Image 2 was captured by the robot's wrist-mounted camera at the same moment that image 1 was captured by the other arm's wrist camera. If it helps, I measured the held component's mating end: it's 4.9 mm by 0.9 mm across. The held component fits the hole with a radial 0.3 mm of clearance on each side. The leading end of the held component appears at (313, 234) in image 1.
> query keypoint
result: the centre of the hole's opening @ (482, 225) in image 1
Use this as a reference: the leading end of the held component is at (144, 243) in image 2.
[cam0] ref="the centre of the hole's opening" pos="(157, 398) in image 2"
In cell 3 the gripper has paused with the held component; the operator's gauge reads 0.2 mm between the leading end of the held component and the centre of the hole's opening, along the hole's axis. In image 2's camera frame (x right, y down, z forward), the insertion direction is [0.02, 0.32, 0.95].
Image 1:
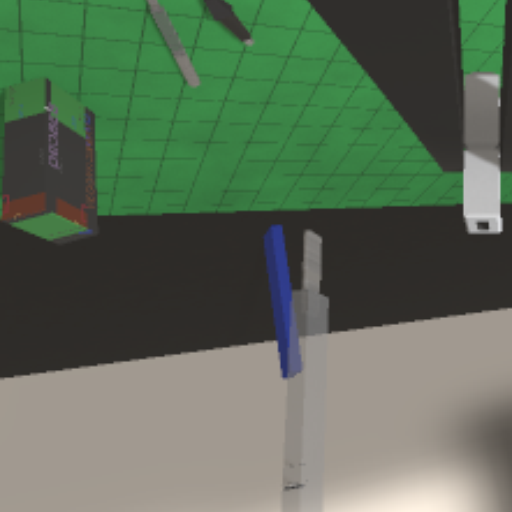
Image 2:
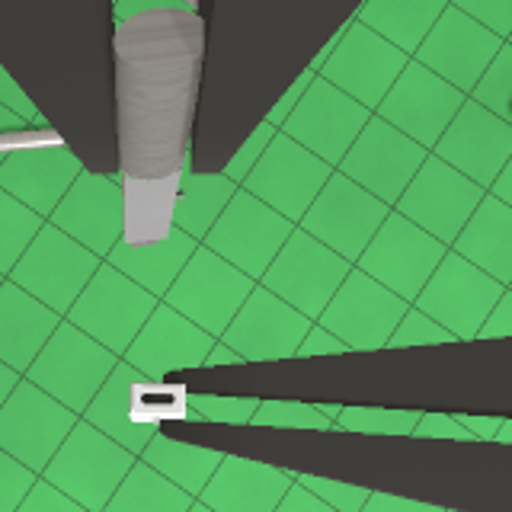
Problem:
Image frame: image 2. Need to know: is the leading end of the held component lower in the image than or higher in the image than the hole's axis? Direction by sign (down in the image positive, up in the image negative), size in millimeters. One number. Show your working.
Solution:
Leading end at (144, 243), hole at (157, 398)
Gap along the axis ≈ 0.2 mm
Pushed straight in, it lands at (144, 244)
Its miss has a component of 154.7 px up in the image
Scale that way ≈ 5.82 px/mm
Offset = 154.7 / 5.82 = 26.6 mm
Final answer: -26.6
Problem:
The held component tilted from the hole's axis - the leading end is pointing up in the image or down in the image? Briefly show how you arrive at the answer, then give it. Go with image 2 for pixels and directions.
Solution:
Leading end at (144, 243)
50 mm back along its center line: (150, 169)
If it were straight, that would be at (139, 146)
The difference has a component of 23.1 px down in the image
At about 7.59 px/mm, that's 23.1 / 7.59 = 3.0 mm
Its tail end leans asin(3.0 / 50) = 3° that way, so its leading end points up in the image
Final answer: Up
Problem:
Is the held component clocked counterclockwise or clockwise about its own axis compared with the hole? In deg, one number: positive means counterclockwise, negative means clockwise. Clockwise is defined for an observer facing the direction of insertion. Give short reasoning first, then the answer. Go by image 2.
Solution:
Across its leading end, its midline runs from (130, 245) to (157, 241)
Matched to the hole, that would run from (130, 243) to (158, 244)
So it's rolled about 10° counterclockwise
Final answer: 10
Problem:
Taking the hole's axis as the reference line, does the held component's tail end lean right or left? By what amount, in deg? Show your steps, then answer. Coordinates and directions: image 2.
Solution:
Leading end at (144, 243)
50 mm back along its center line: (150, 169)
If it were straight, that would be at (139, 146)
The difference has a component of 10.8 px right
At about 8.05 px/mm, that's 10.8 / 8.05 = 1.3 mm
Its tail end leans asin(1.3 / 50) = 1° that way, so its leading end points left
Final answer: Right, 1°
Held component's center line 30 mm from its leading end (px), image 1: (305, 442)
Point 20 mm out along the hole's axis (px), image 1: (482, 365)
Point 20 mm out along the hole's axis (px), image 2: (158, 387)
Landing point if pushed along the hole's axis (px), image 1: (313, 232)
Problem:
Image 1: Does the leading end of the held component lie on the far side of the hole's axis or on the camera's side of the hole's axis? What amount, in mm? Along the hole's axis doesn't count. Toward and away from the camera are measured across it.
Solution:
Far side, 7.5 mm
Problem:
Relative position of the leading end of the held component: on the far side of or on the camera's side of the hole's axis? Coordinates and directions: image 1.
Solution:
Far side
